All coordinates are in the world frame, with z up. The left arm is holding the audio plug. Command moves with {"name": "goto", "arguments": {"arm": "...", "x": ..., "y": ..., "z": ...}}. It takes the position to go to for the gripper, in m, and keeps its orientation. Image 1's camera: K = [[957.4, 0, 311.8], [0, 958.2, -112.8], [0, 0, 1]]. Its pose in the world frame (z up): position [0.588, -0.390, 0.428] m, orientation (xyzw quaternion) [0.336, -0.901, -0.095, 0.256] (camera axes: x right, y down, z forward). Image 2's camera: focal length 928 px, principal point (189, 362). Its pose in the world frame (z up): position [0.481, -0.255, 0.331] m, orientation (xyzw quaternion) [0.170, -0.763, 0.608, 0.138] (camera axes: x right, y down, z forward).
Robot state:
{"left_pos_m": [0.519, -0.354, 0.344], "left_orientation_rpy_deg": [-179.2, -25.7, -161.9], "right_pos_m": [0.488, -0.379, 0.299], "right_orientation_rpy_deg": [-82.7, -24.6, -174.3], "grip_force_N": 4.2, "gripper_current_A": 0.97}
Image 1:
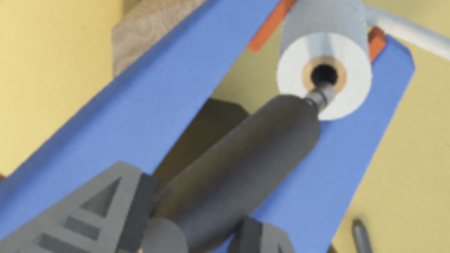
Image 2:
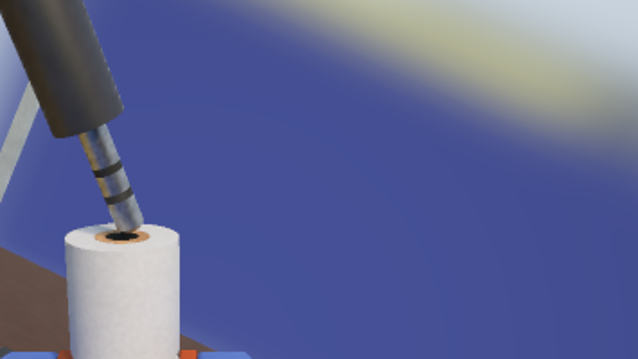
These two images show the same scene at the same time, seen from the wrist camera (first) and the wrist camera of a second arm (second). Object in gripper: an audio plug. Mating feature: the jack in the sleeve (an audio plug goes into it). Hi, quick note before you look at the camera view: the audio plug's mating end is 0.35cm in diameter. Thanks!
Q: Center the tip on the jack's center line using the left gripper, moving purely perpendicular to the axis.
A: {"name": "goto", "arguments": {"arm": "left", "x": 0.520, "y": -0.355, "z": 0.344}}
